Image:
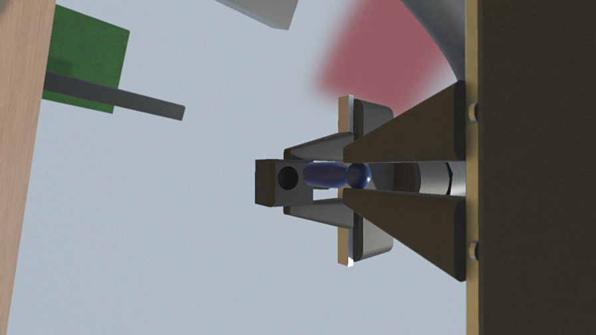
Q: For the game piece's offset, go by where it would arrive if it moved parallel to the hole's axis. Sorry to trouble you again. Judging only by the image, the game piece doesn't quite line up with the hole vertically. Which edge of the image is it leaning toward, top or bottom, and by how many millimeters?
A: Top, 2.7 mm

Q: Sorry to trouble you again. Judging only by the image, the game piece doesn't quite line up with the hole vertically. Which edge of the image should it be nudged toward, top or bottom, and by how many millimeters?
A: Bottom, 2.7 mm

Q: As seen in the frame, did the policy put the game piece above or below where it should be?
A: Above
